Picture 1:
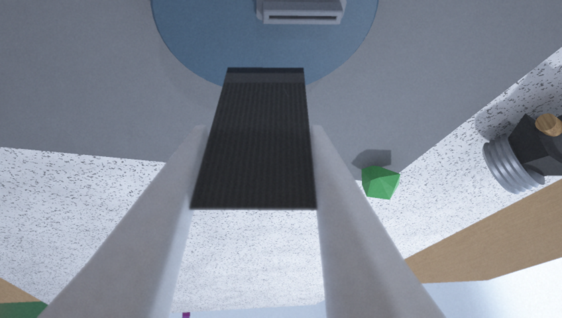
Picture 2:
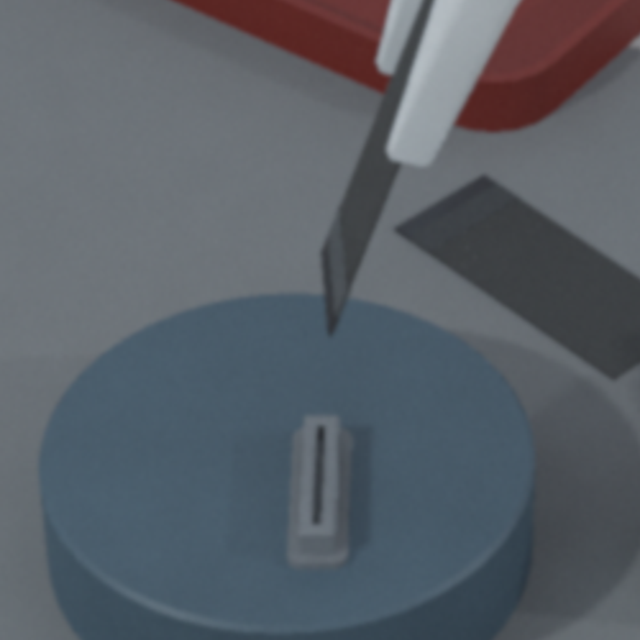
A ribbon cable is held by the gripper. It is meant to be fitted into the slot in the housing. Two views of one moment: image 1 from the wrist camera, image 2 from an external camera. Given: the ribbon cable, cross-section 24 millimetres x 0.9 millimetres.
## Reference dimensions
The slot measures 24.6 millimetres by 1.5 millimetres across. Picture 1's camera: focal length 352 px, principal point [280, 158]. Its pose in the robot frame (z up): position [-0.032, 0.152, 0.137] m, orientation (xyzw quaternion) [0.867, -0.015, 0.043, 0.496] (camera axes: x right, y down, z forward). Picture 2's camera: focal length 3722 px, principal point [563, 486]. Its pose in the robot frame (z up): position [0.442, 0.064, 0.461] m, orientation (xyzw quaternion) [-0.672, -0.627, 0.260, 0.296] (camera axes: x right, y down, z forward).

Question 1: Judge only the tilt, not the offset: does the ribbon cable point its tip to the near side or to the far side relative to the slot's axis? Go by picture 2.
Near side
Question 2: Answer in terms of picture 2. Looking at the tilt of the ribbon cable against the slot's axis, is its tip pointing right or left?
Left
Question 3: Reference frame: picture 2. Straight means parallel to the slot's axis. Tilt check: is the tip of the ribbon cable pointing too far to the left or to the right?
left
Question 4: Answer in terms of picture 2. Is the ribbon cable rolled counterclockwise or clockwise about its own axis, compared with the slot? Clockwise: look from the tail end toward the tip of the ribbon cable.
Counterclockwise
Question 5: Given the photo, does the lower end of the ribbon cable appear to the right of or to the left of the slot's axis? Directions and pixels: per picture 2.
Right
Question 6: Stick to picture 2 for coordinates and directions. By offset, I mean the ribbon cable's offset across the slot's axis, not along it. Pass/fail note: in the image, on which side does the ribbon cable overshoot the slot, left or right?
Right
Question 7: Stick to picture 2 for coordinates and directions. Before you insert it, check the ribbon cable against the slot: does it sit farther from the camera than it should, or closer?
Farther
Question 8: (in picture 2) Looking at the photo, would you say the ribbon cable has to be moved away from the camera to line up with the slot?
No
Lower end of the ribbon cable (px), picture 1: [265, 68]
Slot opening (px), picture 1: [302, 18]
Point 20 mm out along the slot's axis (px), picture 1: [310, 57]
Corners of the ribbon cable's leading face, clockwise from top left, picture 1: [228, 67], [303, 67], [302, 70], [228, 69]
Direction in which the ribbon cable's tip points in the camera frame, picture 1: [0.01, -0.64, 0.77]
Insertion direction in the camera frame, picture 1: [-0.09, -0.86, 0.50]
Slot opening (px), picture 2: [319, 472]
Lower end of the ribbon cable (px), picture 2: [326, 294]
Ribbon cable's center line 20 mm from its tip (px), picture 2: [364, 198]
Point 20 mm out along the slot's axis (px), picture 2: [316, 384]
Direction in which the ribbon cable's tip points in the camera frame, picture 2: [-0.35, 0.76, 0.55]
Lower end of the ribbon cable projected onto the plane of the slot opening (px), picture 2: [329, 411]
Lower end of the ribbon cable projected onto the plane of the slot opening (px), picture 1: [260, 14]
